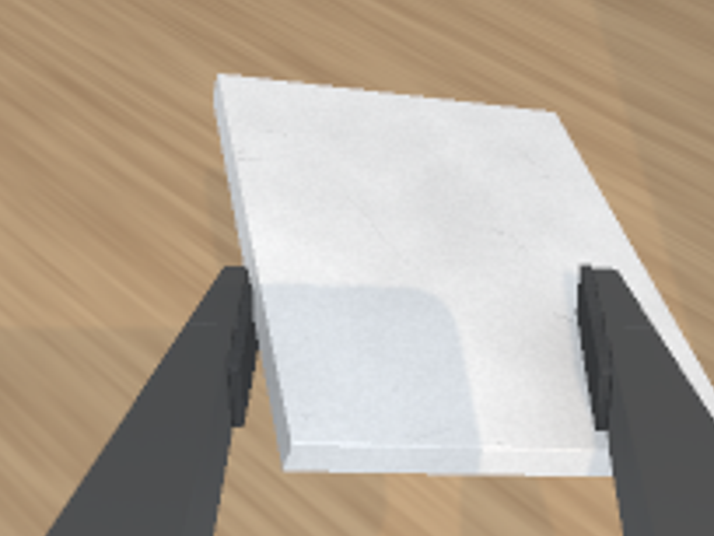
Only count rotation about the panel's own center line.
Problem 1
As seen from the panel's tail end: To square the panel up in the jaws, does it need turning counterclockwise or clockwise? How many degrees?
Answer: 15° counterclockwise
